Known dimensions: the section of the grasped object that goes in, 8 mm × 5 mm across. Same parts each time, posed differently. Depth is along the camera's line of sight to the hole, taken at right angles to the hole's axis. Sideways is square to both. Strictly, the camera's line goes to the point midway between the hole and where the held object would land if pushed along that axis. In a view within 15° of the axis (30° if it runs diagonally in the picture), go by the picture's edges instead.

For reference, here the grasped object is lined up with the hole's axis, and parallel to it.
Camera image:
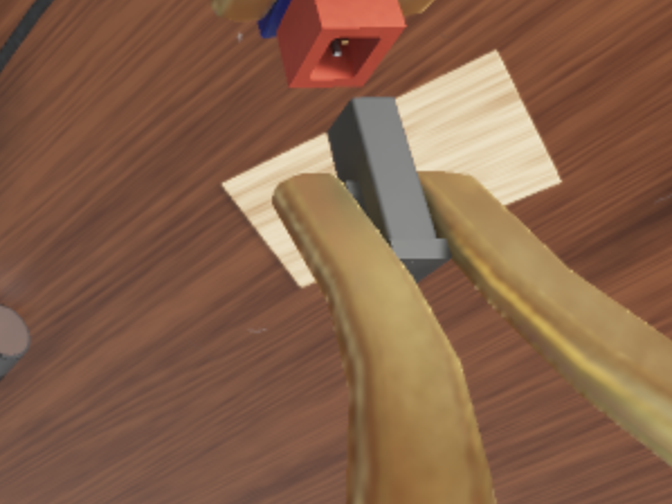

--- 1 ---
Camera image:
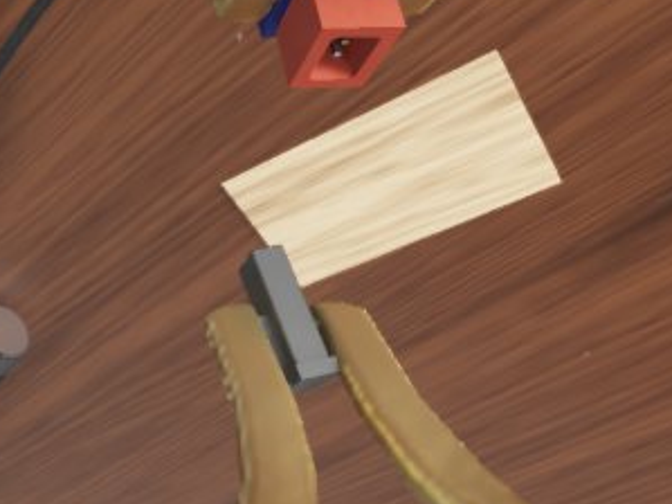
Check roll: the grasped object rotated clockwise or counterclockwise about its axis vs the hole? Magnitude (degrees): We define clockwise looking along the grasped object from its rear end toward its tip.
0°
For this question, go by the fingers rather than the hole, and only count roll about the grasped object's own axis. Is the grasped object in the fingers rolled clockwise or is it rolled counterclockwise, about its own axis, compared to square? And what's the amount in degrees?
0°
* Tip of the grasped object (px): [259, 256]
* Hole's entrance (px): [343, 59]
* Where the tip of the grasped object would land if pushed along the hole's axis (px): [245, 184]

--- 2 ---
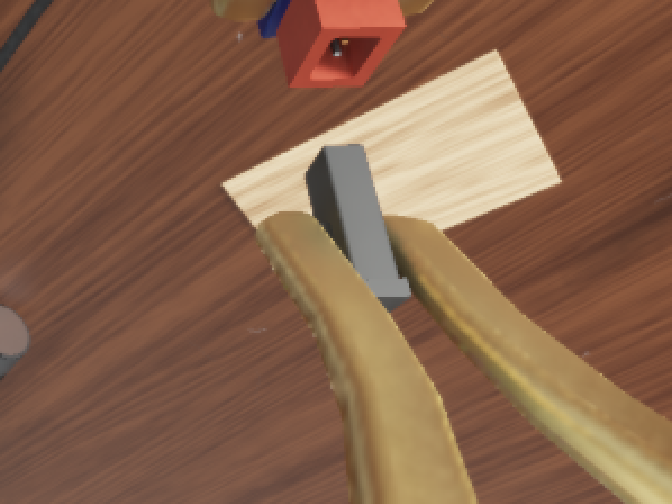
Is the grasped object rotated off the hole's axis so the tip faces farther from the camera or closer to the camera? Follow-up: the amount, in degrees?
0°
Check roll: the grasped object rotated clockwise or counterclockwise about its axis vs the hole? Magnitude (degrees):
Counterclockwise, 2°
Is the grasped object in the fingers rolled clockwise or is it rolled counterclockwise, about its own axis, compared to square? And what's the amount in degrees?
Counterclockwise, 10°
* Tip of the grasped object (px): [332, 159]
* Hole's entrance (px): [343, 59]
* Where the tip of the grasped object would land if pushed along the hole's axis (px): [318, 100]

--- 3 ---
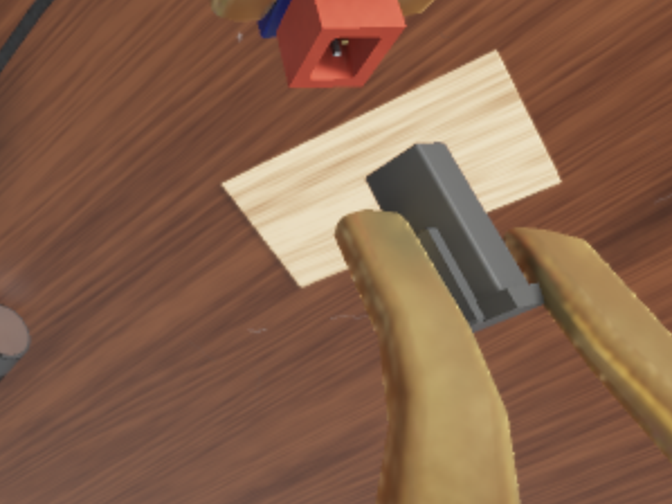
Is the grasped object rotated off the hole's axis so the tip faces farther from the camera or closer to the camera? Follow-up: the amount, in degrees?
Closer, 7°
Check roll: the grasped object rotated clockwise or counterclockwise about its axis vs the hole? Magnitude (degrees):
Clockwise, 23°
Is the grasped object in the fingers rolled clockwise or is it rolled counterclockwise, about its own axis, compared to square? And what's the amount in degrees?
Clockwise, 23°
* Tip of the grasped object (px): [402, 159]
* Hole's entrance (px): [343, 59]
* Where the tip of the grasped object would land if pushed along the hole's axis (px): [375, 67]

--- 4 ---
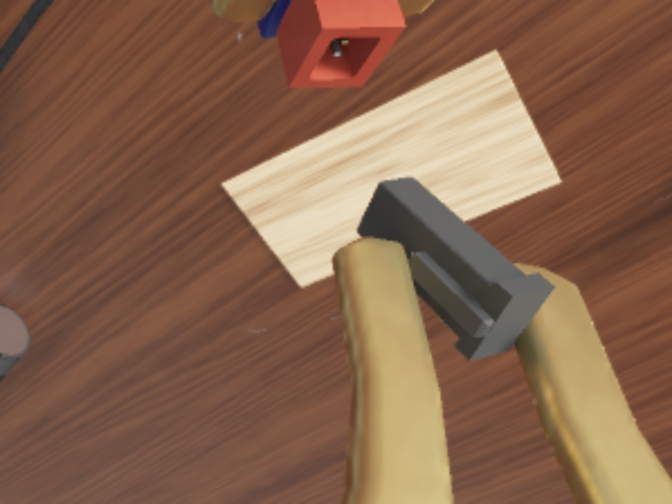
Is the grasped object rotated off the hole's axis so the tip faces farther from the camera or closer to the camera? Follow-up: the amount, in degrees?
Farther, 13°
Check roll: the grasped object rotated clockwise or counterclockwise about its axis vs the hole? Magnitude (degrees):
Clockwise, 10°
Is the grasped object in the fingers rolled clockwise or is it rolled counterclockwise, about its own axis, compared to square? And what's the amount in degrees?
0°
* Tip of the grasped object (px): [382, 203]
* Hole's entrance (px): [343, 59]
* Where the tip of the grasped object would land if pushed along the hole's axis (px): [353, 94]
